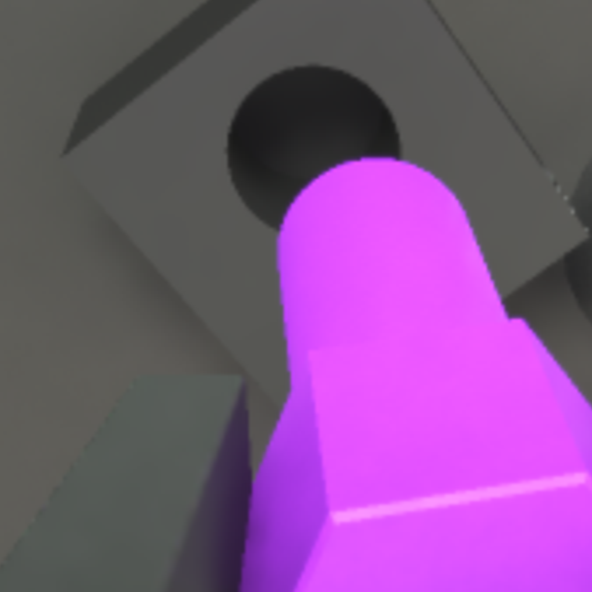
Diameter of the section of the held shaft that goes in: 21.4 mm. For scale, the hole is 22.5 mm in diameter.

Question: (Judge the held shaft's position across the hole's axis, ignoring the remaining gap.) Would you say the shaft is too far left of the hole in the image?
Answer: No

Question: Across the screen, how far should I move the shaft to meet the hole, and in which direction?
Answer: 5 mm to the left

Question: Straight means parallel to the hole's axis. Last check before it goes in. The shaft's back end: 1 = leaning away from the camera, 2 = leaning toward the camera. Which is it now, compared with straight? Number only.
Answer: 1

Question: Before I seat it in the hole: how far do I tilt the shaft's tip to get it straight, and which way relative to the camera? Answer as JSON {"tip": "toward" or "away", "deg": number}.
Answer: {"tip": "away", "deg": 3}

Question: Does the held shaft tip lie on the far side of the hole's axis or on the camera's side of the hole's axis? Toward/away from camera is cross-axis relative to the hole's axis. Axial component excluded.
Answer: Far side

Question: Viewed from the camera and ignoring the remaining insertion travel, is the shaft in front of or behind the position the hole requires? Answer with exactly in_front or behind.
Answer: behind

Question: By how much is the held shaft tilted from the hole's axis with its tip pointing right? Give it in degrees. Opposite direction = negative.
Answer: -1

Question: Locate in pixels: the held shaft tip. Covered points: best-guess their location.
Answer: (375, 255)

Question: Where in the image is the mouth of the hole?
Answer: (314, 154)

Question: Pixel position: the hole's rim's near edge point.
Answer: (297, 66)

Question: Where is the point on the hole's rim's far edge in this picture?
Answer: (330, 238)

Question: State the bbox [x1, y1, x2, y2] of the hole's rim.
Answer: [226, 65, 400, 239]

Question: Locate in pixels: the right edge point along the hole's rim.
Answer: (399, 139)

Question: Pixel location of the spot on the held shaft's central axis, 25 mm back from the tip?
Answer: (399, 349)

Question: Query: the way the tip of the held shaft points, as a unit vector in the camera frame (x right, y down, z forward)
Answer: [-0.14, -0.54, 0.83]

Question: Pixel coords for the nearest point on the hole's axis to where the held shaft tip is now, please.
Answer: (327, 242)

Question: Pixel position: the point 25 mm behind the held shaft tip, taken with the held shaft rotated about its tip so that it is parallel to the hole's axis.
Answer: (394, 337)

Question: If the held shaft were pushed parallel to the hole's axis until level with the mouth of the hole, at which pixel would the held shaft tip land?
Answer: (355, 165)
